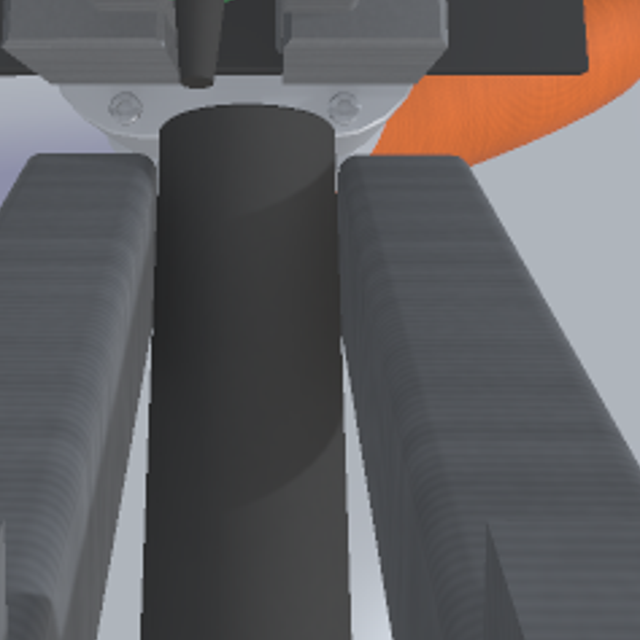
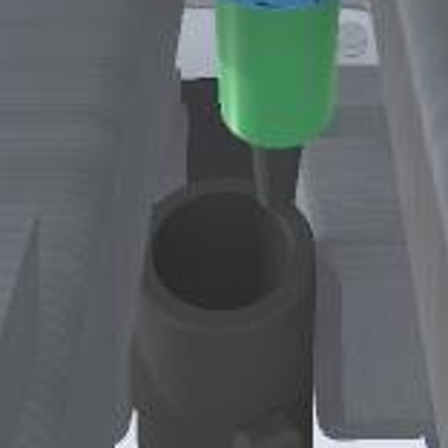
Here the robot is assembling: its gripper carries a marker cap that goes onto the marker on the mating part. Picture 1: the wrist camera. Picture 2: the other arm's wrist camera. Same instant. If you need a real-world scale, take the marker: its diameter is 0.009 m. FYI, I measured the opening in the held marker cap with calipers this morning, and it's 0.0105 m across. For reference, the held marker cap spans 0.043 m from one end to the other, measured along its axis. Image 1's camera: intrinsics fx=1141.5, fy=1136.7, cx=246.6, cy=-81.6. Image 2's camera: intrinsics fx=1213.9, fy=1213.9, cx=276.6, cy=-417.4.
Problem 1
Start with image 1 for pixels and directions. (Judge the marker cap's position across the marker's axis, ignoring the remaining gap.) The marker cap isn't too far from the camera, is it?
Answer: Yes, it is.
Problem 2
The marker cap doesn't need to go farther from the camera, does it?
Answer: No, it doesn't.
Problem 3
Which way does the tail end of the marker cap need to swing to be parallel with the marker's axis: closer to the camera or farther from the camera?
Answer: closer
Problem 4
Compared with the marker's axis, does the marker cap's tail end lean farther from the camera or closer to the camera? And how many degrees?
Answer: 2° farther
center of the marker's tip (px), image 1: [196, 82]
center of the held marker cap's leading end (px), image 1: [247, 129]
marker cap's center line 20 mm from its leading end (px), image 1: [246, 402]
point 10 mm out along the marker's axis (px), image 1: [192, 207]
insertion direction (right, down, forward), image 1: [0.01, -0.87, 0.50]
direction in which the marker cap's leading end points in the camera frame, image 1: [0.00, -0.89, 0.46]
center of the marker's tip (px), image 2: [277, 196]
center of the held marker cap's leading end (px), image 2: [222, 247]
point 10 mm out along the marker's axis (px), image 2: [277, 294]
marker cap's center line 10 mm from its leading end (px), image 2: [224, 348]
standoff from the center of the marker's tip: 3 mm
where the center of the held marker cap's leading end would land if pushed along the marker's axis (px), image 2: [222, 213]
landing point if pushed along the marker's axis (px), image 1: [247, 89]
